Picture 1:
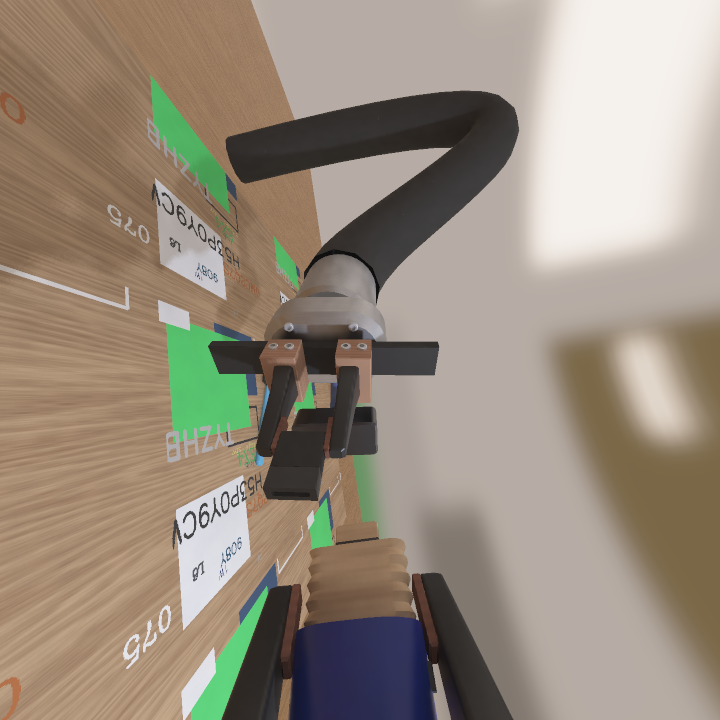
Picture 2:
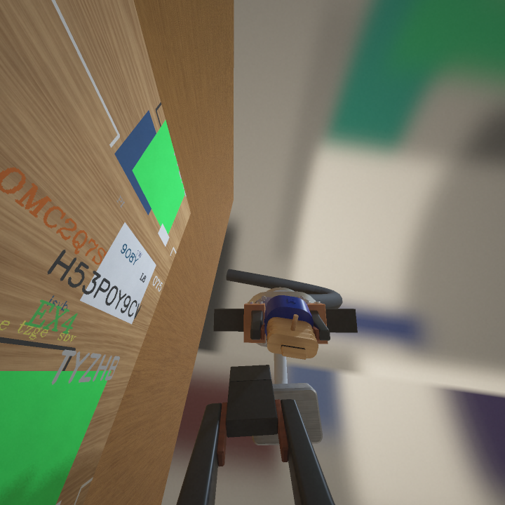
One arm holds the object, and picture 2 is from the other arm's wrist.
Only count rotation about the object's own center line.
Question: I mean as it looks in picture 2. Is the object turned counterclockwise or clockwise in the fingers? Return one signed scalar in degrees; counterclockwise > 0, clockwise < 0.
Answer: -10
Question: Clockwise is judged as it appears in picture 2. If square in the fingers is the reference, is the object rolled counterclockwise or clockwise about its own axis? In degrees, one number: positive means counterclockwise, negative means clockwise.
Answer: -10
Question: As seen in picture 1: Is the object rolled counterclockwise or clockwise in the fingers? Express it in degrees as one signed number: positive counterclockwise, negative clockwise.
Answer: 10
